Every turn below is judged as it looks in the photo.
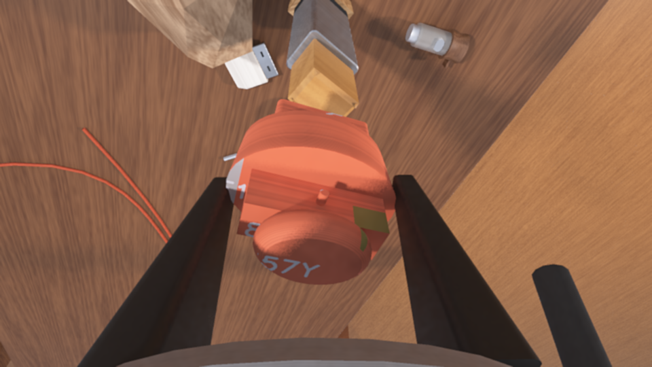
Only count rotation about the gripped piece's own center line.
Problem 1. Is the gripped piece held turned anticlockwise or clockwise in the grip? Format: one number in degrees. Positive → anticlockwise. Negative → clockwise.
-18
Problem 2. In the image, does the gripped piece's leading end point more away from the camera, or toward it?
away
